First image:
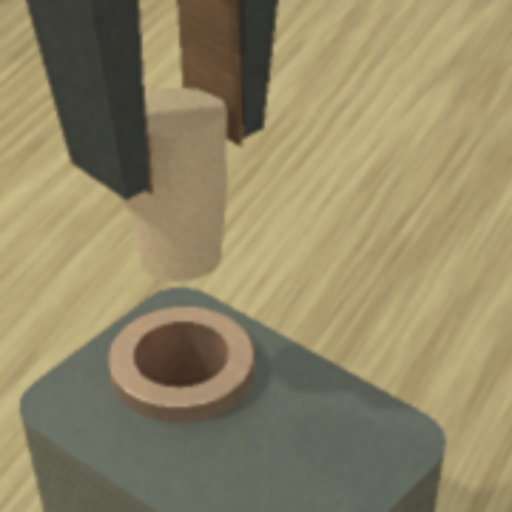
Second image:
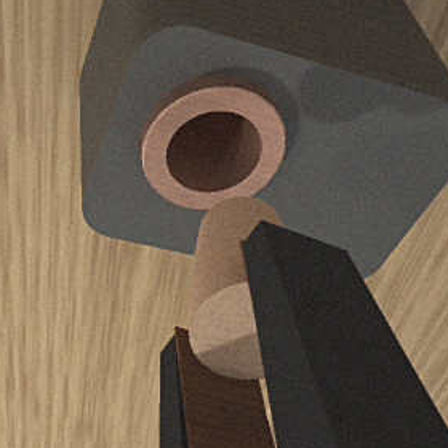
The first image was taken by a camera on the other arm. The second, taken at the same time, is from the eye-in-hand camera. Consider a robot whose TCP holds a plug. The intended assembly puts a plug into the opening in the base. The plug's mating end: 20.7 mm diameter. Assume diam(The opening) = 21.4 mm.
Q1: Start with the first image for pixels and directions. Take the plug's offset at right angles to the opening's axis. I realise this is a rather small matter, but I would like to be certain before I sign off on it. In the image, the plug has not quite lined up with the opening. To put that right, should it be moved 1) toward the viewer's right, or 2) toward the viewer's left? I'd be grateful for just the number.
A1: 2

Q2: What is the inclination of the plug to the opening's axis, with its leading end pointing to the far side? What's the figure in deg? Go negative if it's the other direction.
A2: -9

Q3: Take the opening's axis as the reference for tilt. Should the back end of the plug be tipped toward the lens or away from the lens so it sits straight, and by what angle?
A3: Toward the lens, 9°
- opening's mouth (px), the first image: (181, 353)
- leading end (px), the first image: (181, 260)
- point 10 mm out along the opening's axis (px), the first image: (178, 319)
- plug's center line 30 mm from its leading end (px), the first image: (167, 118)
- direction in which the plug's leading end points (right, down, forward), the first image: [0.04, 0.75, 0.66]
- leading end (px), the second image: (239, 232)
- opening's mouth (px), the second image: (213, 153)
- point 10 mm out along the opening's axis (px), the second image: (219, 181)
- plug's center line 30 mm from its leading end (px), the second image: (253, 327)
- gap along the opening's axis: 26.6 mm
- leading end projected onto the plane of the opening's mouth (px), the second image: (222, 154)
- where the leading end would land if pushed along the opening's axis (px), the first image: (188, 356)
